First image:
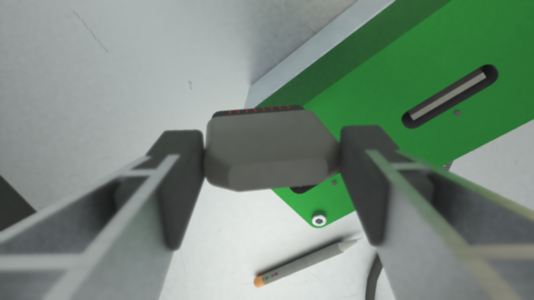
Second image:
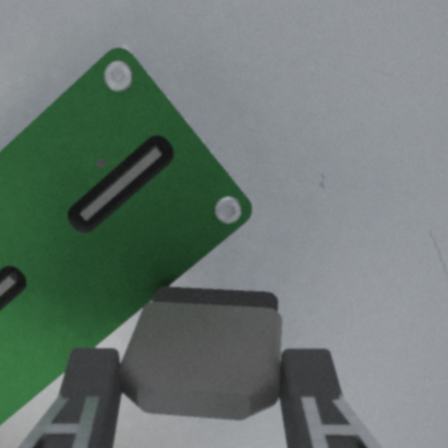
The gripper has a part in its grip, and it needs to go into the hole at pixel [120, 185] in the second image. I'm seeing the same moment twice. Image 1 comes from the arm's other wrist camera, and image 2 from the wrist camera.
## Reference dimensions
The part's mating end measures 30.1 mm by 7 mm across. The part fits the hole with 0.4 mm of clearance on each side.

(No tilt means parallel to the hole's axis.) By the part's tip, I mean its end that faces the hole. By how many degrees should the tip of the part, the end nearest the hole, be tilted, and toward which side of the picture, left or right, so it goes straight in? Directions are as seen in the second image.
12° to the left

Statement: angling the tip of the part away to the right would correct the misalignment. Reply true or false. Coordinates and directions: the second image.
false

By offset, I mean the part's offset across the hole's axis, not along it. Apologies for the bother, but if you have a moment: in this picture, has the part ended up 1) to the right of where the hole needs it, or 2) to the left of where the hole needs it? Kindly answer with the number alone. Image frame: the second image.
1

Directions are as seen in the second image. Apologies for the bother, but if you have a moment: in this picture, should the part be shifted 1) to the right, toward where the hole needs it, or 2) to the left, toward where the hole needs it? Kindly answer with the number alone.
2

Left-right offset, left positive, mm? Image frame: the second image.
-23 mm

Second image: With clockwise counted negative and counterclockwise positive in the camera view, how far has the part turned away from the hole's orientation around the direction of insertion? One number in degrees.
-39°

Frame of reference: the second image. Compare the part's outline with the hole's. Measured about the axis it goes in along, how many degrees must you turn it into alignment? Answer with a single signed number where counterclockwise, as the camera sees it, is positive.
+39 degrees

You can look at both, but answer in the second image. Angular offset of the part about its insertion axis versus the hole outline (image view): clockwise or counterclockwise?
clockwise

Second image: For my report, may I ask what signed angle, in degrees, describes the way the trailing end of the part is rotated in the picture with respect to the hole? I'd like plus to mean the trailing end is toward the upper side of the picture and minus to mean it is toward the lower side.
-12°

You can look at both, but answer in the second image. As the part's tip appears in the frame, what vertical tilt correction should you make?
Tip tilted down

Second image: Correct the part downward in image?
No

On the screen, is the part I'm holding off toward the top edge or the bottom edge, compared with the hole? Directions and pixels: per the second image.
bottom

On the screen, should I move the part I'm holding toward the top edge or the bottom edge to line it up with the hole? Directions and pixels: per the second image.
top
